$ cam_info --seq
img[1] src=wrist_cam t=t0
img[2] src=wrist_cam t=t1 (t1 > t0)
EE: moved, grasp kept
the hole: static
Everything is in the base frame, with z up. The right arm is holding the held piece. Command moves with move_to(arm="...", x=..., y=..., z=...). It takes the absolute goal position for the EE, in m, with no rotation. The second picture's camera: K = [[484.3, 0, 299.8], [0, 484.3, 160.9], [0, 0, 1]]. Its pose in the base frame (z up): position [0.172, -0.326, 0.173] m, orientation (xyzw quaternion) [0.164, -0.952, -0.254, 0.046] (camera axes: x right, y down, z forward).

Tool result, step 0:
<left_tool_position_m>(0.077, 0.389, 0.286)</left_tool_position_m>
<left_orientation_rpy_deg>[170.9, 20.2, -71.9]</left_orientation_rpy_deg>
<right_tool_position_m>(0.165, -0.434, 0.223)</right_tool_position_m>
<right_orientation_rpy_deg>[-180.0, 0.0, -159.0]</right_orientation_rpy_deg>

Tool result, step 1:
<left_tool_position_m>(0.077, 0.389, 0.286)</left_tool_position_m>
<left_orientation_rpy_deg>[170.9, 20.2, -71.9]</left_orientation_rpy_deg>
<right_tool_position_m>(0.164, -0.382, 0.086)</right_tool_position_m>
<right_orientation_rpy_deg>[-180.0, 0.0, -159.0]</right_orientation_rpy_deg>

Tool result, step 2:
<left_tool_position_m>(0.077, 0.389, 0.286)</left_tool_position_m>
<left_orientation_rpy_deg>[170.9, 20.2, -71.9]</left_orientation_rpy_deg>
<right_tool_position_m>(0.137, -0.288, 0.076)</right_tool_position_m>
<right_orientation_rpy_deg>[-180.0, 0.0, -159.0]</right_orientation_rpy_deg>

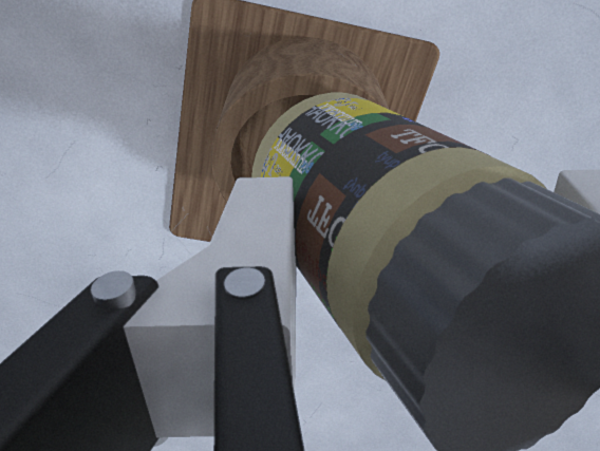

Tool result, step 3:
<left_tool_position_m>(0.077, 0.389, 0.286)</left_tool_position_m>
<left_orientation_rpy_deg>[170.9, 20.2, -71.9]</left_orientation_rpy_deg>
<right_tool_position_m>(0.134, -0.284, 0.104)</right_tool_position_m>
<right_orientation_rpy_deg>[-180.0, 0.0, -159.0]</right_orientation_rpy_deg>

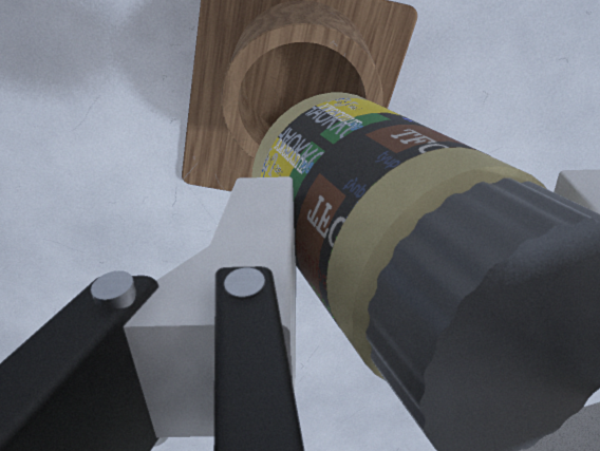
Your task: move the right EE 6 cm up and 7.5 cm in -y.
move_to(arm="right", x=0.134, y=-0.359, z=0.164)
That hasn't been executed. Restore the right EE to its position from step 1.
move_to(arm="right", x=0.164, y=-0.382, z=0.086)
